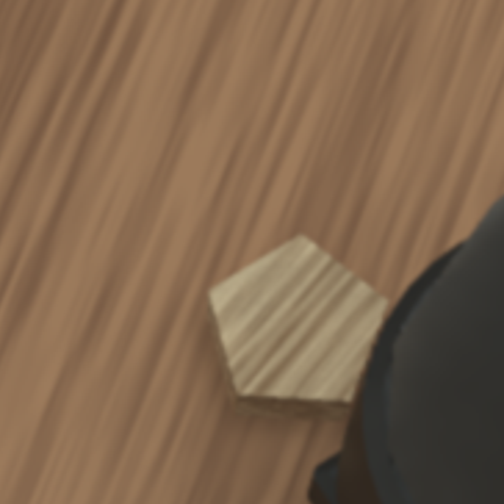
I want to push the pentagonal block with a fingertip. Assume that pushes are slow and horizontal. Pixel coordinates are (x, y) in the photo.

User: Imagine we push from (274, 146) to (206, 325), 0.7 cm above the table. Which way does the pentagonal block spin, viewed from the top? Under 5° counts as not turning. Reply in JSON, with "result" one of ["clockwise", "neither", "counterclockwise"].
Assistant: {"result": "counterclockwise"}
